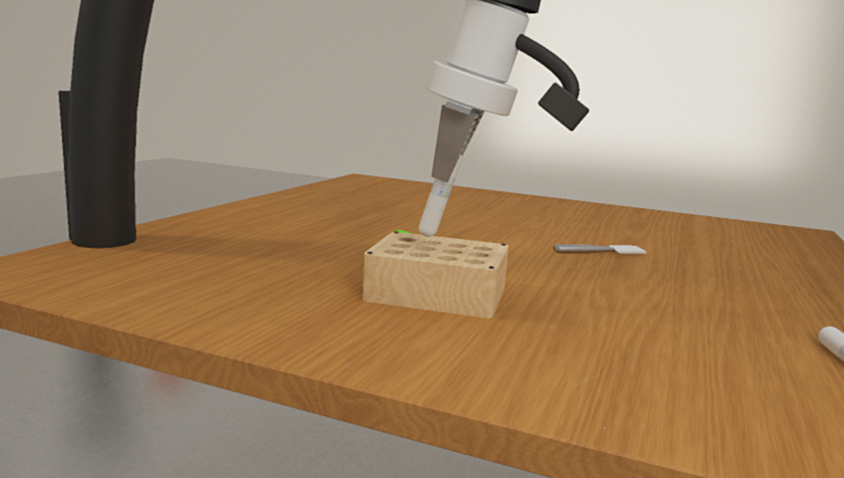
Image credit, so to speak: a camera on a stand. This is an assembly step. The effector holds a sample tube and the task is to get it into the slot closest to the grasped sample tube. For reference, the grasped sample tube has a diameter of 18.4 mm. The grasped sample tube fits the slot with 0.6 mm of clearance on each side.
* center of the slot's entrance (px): [426, 248]
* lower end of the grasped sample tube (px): [425, 236]
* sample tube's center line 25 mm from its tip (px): [433, 212]
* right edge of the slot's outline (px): [436, 248]
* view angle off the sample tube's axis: 76.9°
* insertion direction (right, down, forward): [-0.06, 0.97, 0.24]
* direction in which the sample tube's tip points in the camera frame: [-0.32, 0.92, 0.23]
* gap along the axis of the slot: 13.9 mm
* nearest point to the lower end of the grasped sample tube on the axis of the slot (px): [427, 234]
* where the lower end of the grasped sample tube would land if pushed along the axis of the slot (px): [424, 249]

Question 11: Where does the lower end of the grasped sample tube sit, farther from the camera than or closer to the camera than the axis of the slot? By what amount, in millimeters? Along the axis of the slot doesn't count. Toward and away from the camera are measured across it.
Can't tell exactly from this view: somewhere between 9.0 mm closer and 8.0 mm farther. A closer look or another angle would help.
